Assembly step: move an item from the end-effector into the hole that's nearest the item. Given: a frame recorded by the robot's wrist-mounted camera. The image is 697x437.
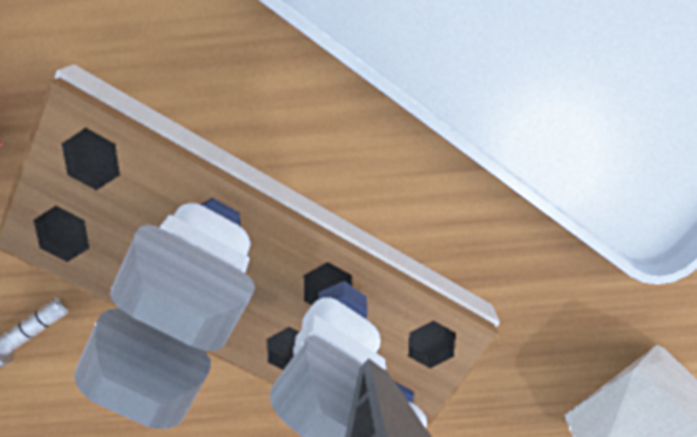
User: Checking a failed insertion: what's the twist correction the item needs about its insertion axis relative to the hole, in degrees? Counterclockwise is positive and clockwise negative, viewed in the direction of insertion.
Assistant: 5°

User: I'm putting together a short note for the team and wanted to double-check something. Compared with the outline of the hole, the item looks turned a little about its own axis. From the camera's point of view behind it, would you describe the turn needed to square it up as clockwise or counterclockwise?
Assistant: Counterclockwise

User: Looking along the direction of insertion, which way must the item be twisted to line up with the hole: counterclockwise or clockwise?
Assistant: counterclockwise

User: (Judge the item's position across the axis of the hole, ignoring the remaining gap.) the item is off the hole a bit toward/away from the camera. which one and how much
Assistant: away, 3.6 mm

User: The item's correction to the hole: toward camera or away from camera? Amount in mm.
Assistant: Toward camera, 3.6 mm.

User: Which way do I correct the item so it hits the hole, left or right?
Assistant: left

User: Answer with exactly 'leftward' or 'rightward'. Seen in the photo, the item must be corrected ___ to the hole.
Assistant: leftward
